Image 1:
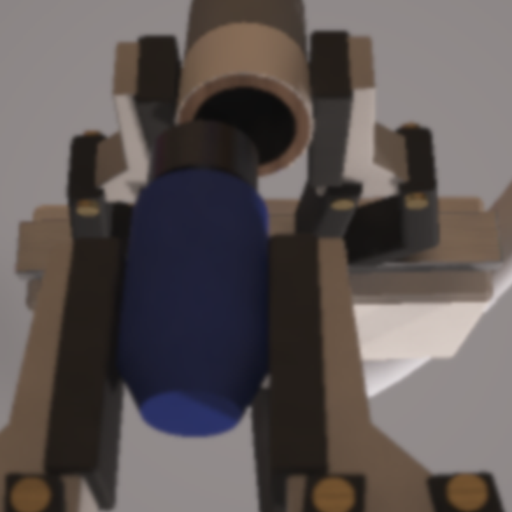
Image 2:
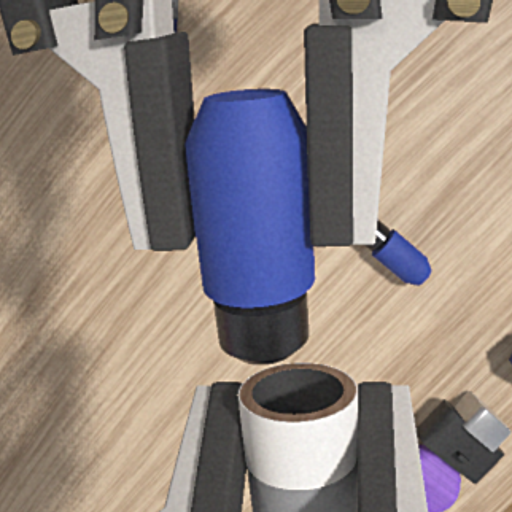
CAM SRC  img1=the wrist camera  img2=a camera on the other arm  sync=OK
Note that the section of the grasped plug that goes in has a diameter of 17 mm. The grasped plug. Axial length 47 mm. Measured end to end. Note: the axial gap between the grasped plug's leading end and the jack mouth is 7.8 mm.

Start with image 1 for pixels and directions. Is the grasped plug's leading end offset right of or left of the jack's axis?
left
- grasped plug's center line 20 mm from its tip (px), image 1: [198, 248]
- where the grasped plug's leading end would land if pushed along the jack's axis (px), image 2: [267, 383]
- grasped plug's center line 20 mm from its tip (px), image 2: [256, 249]
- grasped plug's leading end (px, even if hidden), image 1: [204, 147]

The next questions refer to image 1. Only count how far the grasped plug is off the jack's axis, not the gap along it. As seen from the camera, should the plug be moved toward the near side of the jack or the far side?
far
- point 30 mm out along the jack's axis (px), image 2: [290, 236]
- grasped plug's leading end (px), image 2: [265, 347]
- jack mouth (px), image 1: [244, 128]

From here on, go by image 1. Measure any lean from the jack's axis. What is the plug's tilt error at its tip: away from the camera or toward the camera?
The tip is off by 6° toward the camera.

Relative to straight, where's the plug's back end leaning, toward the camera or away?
It's leaning away from the camera.
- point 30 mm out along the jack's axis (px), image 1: [241, 260]
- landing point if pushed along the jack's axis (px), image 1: [206, 117]
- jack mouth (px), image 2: [297, 390]
